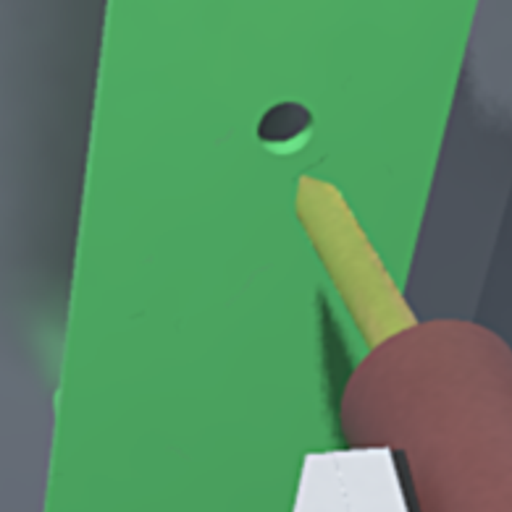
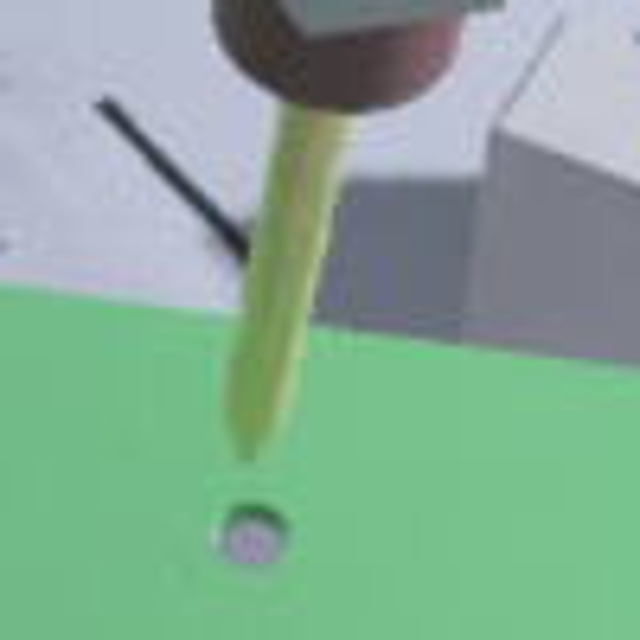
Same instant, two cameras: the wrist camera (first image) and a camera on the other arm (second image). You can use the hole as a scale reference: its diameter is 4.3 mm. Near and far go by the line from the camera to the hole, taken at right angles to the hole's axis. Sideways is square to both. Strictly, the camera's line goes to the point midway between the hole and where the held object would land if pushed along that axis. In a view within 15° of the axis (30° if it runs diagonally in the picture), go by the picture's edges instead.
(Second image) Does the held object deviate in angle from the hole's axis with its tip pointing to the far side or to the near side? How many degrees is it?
far side, 1°
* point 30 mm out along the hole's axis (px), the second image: [259, 183]
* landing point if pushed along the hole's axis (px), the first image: [285, 134]
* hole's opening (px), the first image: [285, 128]
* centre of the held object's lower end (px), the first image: [303, 178]
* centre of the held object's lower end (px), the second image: [243, 461]
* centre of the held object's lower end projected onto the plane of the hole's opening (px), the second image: [241, 535]
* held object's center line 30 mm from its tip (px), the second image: [320, 93]
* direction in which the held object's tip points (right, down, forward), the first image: [-0.06, -0.57, 0.82]
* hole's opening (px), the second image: [251, 535]
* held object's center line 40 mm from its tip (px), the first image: [454, 444]
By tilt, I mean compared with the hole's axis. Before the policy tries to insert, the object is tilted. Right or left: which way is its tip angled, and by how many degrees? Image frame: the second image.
Left, 6 degrees
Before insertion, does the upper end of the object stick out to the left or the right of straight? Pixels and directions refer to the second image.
right
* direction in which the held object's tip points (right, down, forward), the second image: [-0.09, 0.59, 0.80]
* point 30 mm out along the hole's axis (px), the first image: [370, 338]
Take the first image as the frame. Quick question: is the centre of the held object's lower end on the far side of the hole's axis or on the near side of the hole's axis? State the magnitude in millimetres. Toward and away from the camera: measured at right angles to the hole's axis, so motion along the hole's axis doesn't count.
far side, 0.5 mm
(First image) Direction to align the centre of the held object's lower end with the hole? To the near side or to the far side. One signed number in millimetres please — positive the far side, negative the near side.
-0.5
